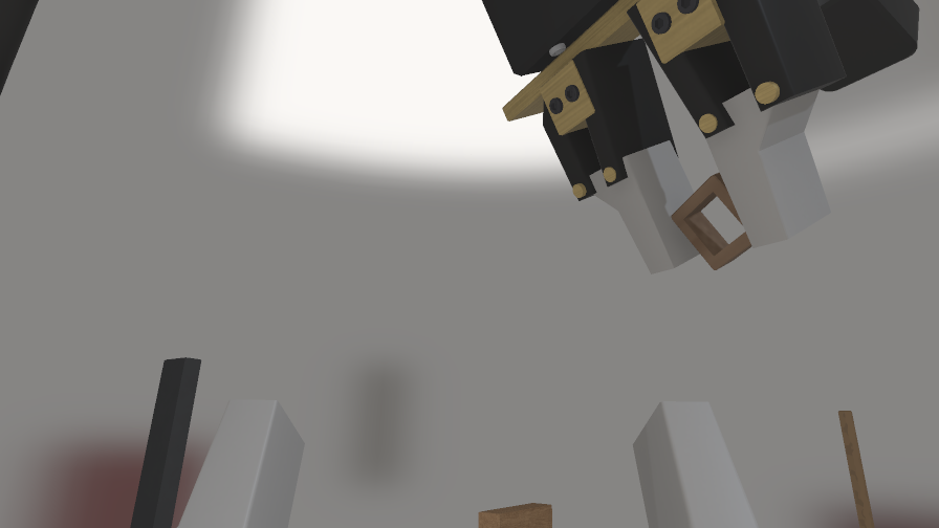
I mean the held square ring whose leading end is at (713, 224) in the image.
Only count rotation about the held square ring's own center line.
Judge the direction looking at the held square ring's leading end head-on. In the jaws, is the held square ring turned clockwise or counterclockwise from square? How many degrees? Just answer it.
20 degrees counterclockwise
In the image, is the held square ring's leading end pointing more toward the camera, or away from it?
toward
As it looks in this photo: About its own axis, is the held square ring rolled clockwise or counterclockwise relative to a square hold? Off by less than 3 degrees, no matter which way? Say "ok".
counterclockwise
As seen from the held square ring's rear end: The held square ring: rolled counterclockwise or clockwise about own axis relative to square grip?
clockwise
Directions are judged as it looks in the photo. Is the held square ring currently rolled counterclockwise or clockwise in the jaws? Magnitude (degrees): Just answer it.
20 degrees counterclockwise
